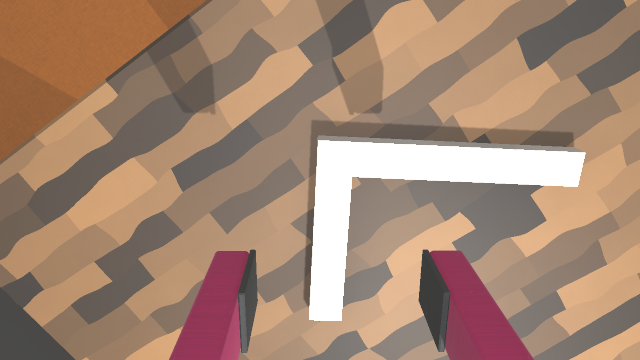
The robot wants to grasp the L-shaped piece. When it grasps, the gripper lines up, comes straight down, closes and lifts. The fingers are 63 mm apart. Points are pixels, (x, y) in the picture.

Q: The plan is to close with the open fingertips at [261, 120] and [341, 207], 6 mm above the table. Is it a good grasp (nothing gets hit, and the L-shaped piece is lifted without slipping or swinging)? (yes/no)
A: no
